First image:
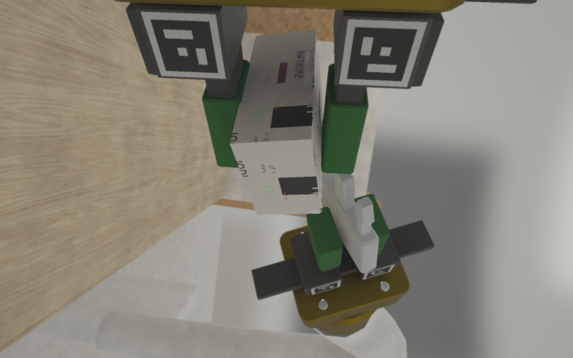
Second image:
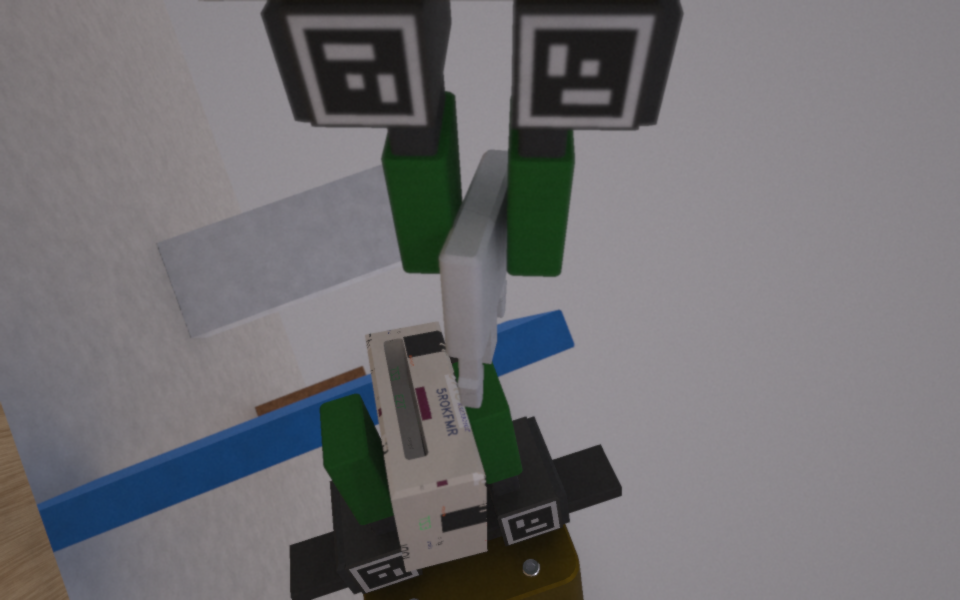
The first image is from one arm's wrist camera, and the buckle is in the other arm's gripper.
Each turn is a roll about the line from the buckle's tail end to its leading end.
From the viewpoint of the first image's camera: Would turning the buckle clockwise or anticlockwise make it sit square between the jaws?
clockwise
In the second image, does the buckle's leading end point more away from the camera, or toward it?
away
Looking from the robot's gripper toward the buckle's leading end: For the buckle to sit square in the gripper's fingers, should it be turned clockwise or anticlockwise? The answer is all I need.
anticlockwise
